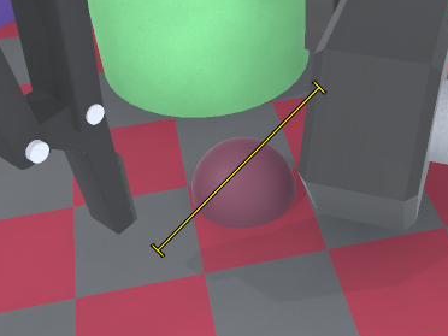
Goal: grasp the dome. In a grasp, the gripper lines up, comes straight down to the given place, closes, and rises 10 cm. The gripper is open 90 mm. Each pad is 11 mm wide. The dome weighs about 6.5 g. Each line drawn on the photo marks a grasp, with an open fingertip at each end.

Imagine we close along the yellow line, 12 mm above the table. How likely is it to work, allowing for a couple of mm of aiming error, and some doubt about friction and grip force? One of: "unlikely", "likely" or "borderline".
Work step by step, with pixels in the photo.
Open fingertips: (157, 250) and (319, 87)
Way in: clear.
The fingers overlap it by 5 mm from their tips.
They meet a corner or a slope.
That's too steep for friction to hold.
Answer: unlikely
